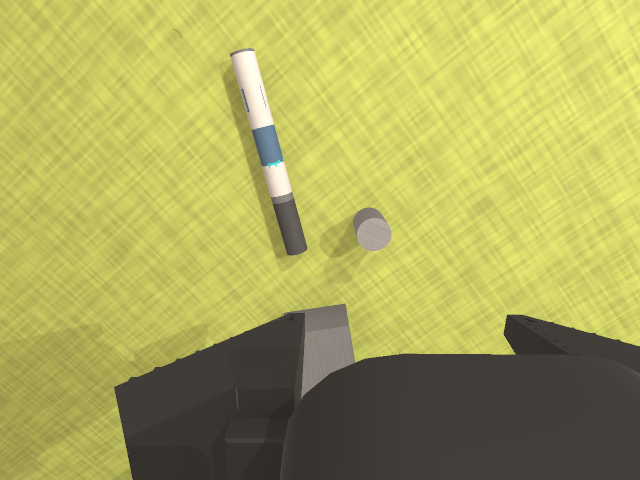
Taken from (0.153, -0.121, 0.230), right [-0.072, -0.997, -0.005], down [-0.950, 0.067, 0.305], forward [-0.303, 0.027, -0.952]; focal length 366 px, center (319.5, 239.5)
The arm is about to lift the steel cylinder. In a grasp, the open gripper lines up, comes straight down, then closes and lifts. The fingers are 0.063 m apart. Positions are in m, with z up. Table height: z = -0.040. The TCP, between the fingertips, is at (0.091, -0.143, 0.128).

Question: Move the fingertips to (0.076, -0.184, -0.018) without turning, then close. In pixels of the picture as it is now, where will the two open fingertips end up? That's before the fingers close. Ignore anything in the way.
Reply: (374, 229) and (464, 230)

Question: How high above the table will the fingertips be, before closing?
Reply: 0.022 m

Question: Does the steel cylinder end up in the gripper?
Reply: No.

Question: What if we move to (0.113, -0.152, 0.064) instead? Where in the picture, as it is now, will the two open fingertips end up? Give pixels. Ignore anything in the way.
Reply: (326, 208) and (462, 208)
